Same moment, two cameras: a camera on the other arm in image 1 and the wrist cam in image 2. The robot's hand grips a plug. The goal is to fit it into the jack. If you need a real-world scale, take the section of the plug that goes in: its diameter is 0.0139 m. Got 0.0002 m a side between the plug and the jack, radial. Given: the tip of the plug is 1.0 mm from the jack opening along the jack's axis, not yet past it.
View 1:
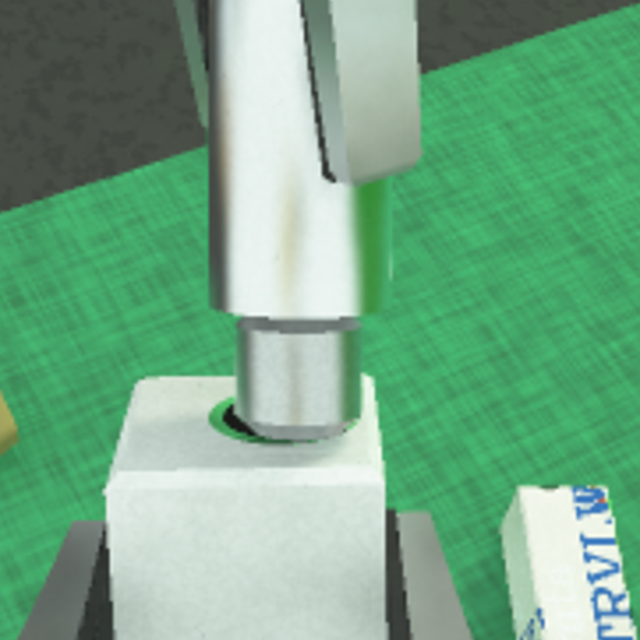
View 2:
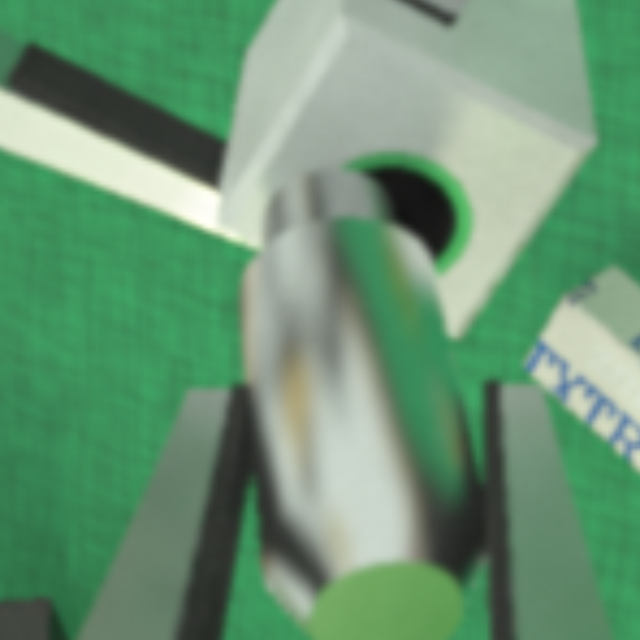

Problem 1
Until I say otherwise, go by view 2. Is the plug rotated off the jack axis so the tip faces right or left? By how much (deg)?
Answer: Left, 9°
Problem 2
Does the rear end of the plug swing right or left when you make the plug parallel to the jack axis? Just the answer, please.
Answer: Left
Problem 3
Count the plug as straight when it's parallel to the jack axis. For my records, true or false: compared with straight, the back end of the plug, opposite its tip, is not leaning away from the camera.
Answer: False
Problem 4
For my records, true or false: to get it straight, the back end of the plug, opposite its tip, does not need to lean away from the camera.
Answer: True
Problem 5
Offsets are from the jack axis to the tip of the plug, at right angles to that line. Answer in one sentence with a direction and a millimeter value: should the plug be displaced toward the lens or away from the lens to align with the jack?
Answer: It should be displaced 1.6 mm away from the lens.
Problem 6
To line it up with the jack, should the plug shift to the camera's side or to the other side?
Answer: the other side
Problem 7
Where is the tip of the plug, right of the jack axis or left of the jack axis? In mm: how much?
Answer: Left, 7.2 mm
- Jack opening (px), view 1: (284, 414)
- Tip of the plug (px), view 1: (298, 430)
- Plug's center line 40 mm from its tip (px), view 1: (301, 64)
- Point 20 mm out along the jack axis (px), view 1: (280, 247)
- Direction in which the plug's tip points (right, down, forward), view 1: [-0.01, 0.99, 0.13]
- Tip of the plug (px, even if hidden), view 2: (325, 209)
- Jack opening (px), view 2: (392, 221)
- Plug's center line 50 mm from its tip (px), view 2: (380, 571)
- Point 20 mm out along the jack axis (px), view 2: (387, 329)
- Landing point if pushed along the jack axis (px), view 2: (326, 204)
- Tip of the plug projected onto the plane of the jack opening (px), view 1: (298, 438)
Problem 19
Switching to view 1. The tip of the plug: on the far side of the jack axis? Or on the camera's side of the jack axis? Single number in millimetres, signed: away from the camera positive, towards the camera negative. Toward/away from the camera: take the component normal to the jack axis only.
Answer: -7.2
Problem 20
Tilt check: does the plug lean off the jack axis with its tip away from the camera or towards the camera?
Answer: Towards
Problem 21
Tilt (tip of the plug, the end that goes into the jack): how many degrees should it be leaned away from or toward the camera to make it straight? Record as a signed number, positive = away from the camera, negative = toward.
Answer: 10°
